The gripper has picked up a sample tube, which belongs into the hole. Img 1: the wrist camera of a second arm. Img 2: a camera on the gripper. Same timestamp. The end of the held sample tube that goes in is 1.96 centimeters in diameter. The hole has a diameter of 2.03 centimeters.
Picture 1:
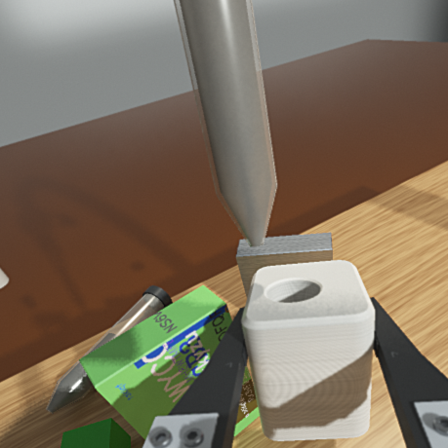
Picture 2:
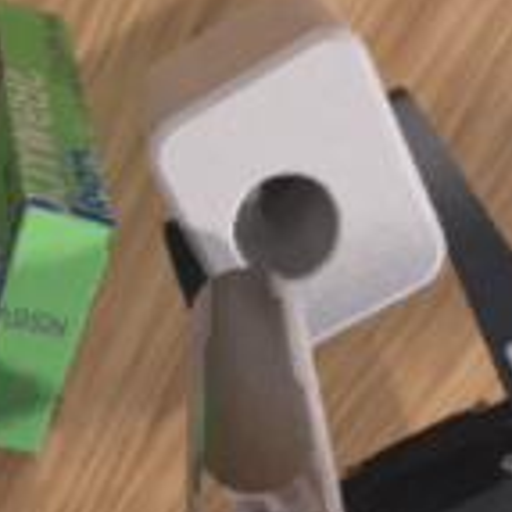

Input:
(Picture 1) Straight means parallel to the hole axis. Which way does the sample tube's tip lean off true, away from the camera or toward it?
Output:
Toward

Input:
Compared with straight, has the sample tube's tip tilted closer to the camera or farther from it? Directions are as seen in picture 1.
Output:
Closer to the camera.

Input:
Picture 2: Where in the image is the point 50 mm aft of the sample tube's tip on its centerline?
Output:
(252, 398)

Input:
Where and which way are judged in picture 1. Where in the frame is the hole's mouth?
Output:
(293, 289)

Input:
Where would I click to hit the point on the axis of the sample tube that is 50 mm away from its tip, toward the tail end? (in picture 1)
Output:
(224, 63)

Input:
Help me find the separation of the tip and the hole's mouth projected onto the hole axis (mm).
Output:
17.7 mm

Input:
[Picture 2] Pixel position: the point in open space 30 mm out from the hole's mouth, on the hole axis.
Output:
(306, 283)

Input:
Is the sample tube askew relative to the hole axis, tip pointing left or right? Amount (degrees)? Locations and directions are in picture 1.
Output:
right, 2°

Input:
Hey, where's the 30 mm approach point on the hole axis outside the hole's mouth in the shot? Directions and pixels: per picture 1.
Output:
(285, 204)

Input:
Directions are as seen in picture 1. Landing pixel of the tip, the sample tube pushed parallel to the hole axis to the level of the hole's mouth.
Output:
(263, 291)

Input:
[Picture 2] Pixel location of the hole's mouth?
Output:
(285, 229)

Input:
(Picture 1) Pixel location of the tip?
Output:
(256, 244)

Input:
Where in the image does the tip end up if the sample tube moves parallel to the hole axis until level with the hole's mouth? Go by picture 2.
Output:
(235, 259)

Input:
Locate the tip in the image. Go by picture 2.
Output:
(243, 291)

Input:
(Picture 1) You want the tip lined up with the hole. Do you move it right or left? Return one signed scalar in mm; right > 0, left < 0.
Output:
11.1

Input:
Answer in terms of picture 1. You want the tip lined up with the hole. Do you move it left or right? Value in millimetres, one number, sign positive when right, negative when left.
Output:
11.1
